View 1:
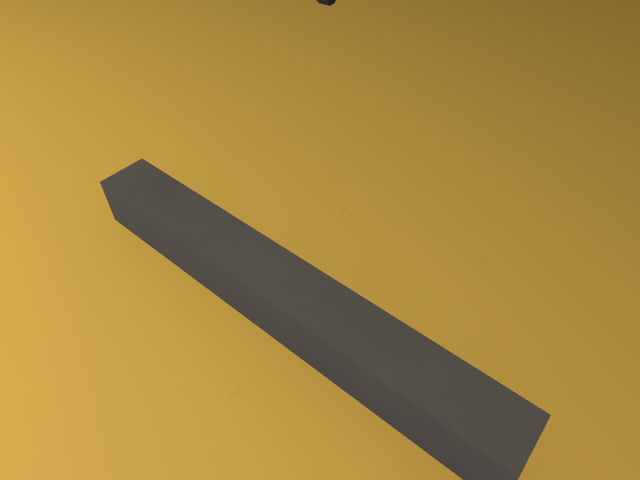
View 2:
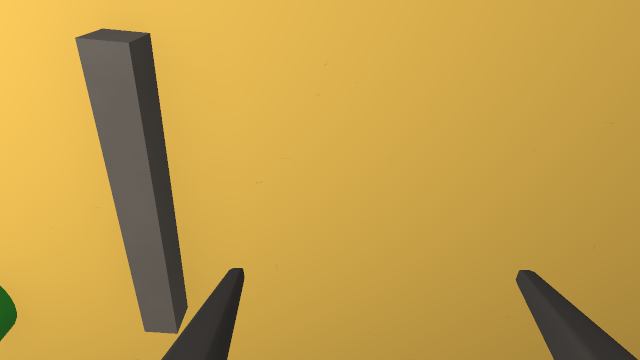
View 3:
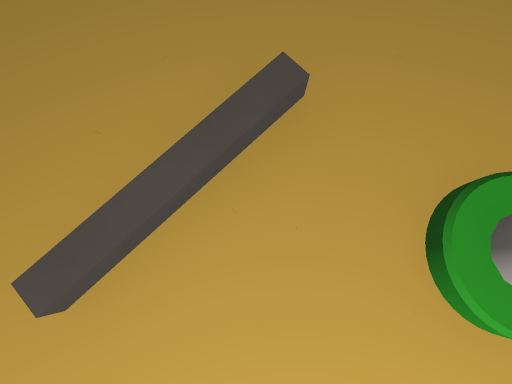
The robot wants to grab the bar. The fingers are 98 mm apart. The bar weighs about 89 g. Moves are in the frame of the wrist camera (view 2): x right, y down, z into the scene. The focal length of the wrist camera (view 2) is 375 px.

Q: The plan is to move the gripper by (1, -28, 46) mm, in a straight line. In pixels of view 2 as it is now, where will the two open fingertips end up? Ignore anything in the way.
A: (264, 192) and (468, 193)

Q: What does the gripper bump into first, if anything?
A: Nothing
